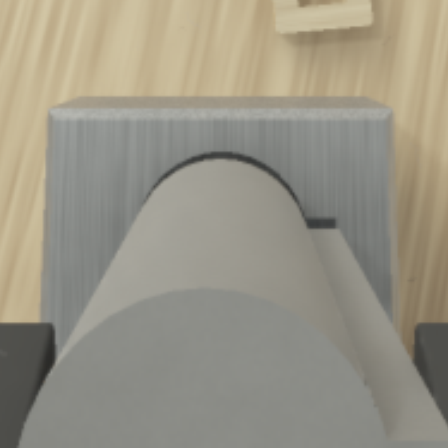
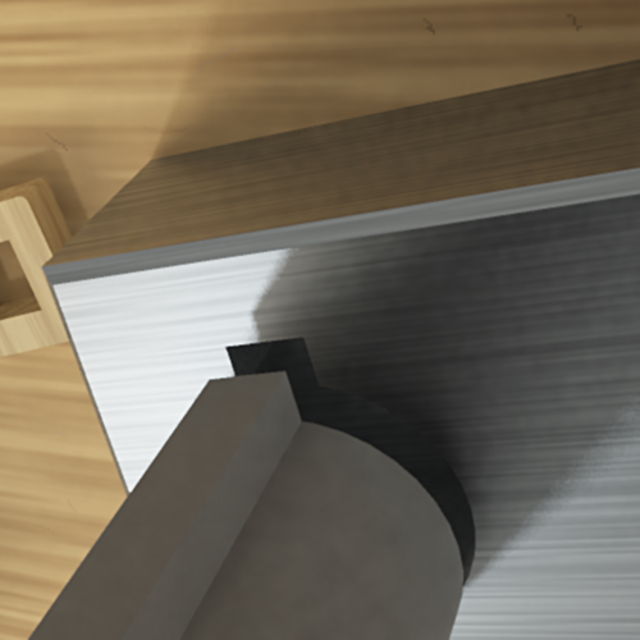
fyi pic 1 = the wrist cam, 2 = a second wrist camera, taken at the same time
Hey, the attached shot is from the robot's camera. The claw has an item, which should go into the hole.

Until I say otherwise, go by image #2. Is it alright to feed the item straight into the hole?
Yes. It's lined up and straight, so slide it straight in.
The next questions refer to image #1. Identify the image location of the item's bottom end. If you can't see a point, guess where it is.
(220, 253)
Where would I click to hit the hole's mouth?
(221, 243)
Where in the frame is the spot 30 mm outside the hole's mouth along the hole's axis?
(218, 287)
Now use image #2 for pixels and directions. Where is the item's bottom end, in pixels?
(305, 551)
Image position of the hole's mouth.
(320, 515)
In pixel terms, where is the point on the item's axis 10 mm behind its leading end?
(278, 608)
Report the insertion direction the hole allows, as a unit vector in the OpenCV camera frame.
[0.45, -0.42, 0.79]
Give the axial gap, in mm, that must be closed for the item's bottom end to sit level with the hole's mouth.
6.9 mm
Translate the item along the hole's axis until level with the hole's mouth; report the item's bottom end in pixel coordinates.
(322, 515)
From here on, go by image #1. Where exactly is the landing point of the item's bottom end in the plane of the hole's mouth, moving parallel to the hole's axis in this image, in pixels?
(220, 244)
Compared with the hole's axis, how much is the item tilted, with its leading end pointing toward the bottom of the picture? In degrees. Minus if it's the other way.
0
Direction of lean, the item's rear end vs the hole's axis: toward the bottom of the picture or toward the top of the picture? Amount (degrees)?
0°
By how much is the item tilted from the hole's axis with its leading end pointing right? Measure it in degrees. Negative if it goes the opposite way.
0
